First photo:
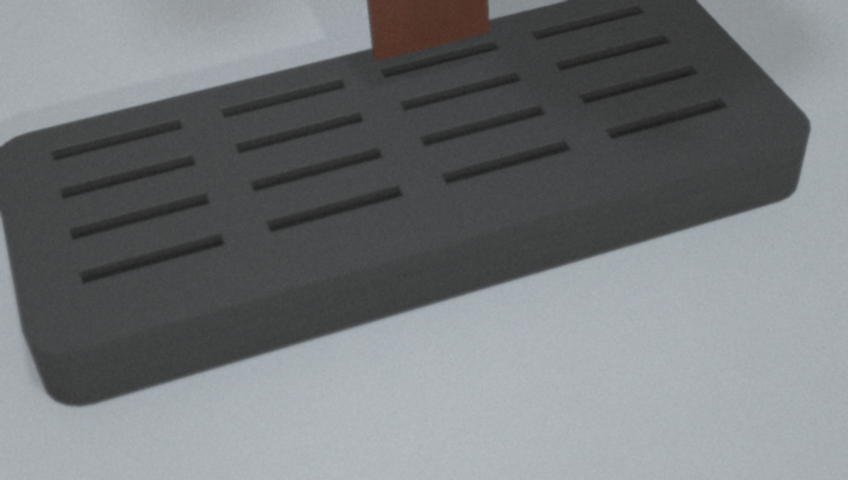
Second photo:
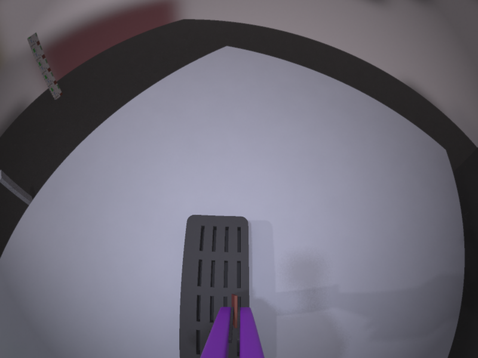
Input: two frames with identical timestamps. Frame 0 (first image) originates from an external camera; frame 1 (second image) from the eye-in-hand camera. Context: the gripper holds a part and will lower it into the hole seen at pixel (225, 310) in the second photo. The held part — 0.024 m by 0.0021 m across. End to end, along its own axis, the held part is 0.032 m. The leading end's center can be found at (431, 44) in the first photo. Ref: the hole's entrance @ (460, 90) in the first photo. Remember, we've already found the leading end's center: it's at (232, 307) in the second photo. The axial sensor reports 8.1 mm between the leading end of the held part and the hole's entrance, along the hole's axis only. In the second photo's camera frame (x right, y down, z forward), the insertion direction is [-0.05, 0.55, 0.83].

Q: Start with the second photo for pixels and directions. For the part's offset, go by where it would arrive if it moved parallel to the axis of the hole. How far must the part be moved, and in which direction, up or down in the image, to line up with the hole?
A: 4 mm down
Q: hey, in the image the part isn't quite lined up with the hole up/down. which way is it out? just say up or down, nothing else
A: up
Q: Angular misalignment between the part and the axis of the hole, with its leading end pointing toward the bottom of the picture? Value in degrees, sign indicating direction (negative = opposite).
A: 0
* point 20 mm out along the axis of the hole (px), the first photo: (458, 5)
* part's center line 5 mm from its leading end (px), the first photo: (430, 23)
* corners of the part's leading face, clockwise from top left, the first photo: (372, 56), (485, 28), (489, 33), (376, 62)
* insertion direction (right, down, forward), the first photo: [0.04, 0.72, 0.70]
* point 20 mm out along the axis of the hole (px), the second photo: (224, 313)
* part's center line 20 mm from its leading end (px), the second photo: (234, 310)
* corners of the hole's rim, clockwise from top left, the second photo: (223, 296), (227, 296), (227, 323), (223, 323)
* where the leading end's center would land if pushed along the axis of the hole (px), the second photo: (232, 306)
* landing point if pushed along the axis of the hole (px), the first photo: (433, 77)
